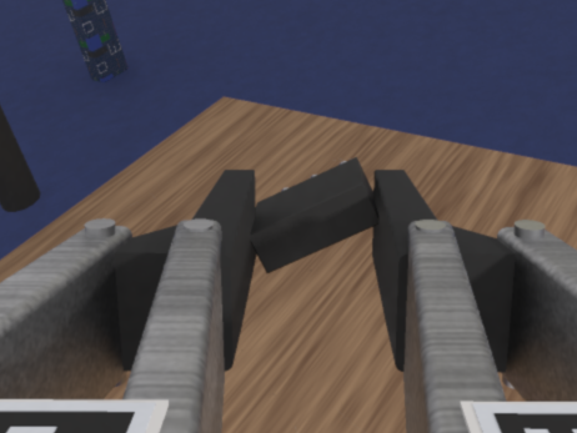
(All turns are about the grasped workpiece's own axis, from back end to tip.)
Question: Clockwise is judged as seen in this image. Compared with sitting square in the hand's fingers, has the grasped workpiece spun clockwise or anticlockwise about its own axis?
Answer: anticlockwise
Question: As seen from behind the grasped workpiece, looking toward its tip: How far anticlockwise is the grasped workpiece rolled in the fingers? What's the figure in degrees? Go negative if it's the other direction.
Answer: 26
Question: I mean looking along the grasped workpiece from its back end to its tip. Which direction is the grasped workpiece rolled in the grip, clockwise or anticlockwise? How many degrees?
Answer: 26° anticlockwise
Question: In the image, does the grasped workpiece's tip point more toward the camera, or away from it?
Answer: away
